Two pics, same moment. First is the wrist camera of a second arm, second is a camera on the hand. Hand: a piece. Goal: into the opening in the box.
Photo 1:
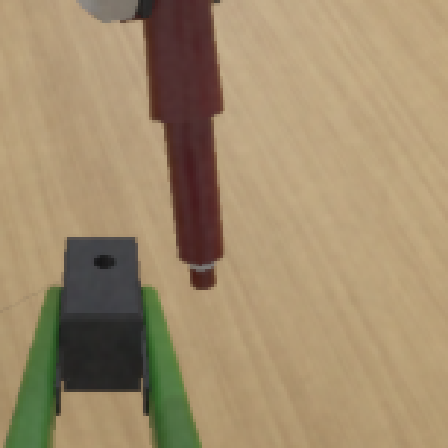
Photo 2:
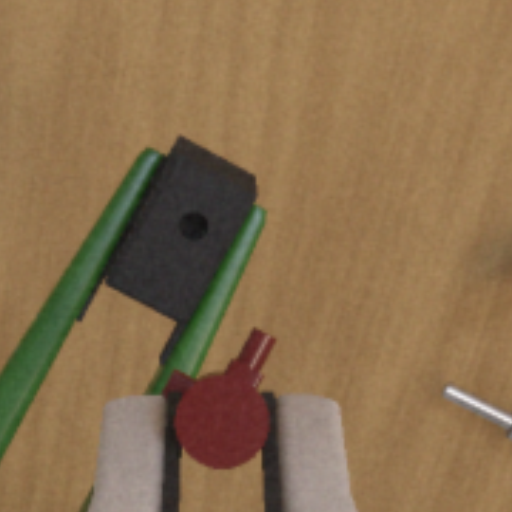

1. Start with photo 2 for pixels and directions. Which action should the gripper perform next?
Tilt the piece's back end 16 deg down in the image, pivoting on its tip. Shift the piece 4 mm left and 23 mm up in the image. Then slide it straight in.
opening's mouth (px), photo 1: (104,261)
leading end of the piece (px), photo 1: (203,284)
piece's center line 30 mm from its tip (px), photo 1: (183,74)
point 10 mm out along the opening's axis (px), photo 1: (104,214)
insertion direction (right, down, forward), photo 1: [0.03, 0.84, 0.54]
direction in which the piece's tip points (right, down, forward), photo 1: [0.15, 0.94, 0.31]
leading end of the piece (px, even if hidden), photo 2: (219,403)
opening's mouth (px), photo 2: (193,226)
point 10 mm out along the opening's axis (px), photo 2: (192,241)
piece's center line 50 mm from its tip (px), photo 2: (222,420)
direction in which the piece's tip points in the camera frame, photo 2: [0.00, 0.04, 1.00]
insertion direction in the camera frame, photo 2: [0.01, -0.24, 0.97]
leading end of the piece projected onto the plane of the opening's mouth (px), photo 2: (219,380)
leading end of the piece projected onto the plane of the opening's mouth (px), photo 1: (198,337)
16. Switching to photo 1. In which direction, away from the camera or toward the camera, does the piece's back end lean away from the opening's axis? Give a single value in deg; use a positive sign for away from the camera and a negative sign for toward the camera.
14
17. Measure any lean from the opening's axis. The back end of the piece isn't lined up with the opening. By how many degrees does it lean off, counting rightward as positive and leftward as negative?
-9°
